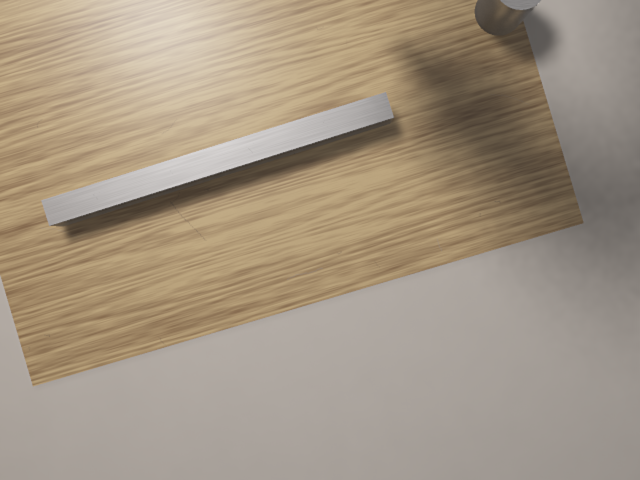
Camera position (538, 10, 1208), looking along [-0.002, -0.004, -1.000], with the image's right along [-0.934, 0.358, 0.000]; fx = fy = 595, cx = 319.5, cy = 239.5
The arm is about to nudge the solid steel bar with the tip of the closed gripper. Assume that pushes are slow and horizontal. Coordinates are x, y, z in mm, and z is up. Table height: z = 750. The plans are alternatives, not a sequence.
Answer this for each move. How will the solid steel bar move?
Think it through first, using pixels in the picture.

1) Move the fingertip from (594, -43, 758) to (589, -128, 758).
Center of mass: (220, 161)
Path: (225, 203) to (191, 96)
Looking along the push, its line passes 6 mm left of the center of mass.
Pushing on the left turns it clockwise.
Answer: It slides, and turns clockwise by about 25° (seen from above).

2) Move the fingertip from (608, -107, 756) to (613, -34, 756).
Center of mass: (220, 161)
Path: (178, 131) to (207, 223)
Looking along the push, its line passes 24 mm right of the center of mass.
Pushing on the right turns it counterclockwise.
Answer: It slides, and turns counterclockwise by about 25° (seen from above).

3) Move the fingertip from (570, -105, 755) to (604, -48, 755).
Center of mass: (220, 161)
Path: (227, 115) to (211, 201)
Looking along the push, its line passes 2 mm right of the center of mass.
That leaves almost no lever to turn it.
Answer: It slides along with almost no turn.
